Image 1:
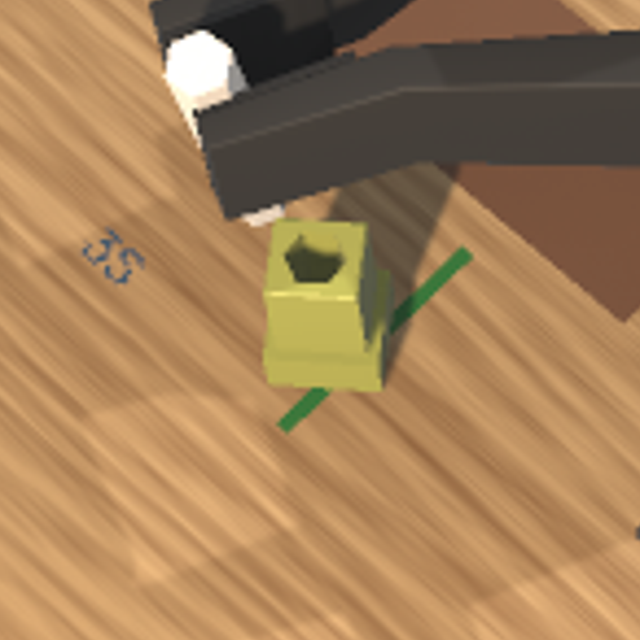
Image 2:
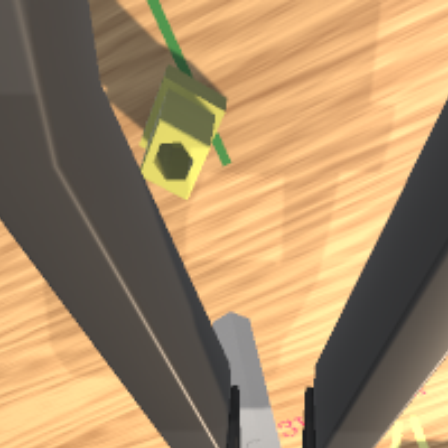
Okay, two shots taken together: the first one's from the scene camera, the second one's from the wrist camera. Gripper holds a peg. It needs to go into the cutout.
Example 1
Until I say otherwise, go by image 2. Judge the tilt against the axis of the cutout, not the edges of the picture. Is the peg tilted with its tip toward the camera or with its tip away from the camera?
It's tilted 2.8° with its tip toward the camera.
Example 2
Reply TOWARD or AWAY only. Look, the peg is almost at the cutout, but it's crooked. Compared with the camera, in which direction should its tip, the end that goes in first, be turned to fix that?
AWAY
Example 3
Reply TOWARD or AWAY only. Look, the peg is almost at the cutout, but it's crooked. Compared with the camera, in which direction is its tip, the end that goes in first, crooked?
TOWARD
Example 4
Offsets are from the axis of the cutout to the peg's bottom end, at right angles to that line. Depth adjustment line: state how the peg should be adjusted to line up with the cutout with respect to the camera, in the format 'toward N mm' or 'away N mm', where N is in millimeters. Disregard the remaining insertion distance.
toward 5 mm
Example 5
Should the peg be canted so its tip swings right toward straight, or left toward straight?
Right
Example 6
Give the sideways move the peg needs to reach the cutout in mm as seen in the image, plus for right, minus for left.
-19 mm
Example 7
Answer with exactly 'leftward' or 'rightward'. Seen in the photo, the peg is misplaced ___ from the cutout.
rightward
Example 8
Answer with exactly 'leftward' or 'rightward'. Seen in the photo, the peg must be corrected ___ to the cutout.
leftward
